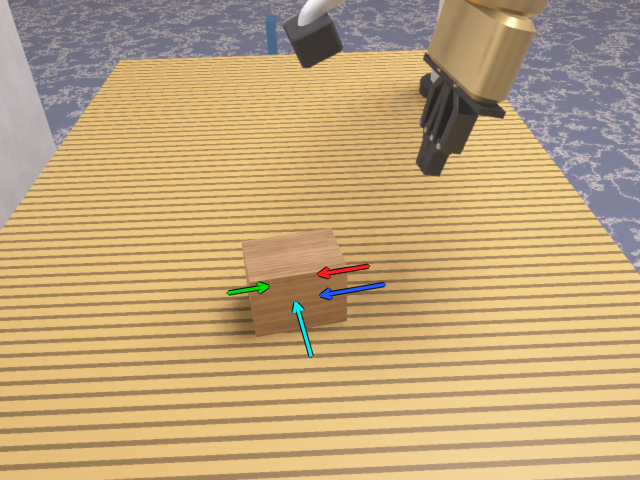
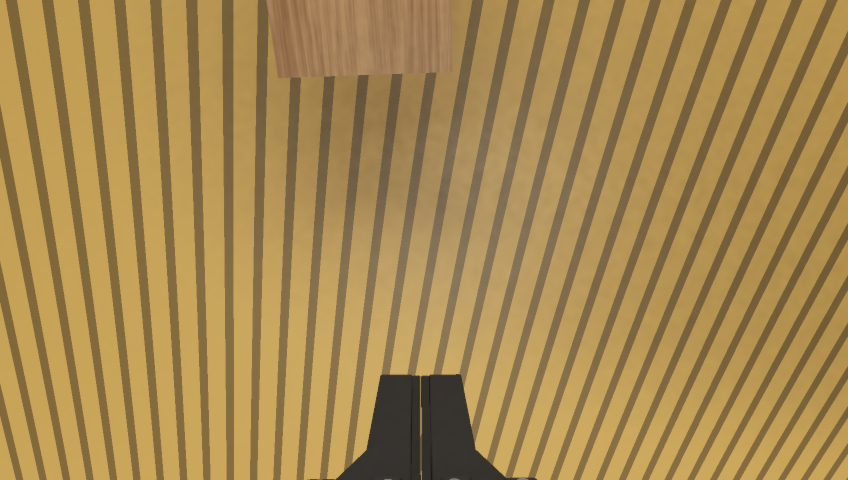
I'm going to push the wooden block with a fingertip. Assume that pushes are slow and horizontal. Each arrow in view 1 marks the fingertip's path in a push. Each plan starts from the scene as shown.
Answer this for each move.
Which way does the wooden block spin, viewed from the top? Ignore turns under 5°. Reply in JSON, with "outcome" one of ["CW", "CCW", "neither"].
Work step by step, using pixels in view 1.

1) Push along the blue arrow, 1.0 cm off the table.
Center of mass: (294, 281)
Path: (383, 284) to (321, 295)
The line of the push goes through the center of mass.
That leaves almost no lever to turn it.
Answer: {"outcome": "neither"}

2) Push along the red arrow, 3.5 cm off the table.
Center of mass: (294, 281)
Path: (367, 266) to (319, 274)
The line of the push goes through the center of mass.
That leaves almost no lever to turn it.
Answer: {"outcome": "neither"}
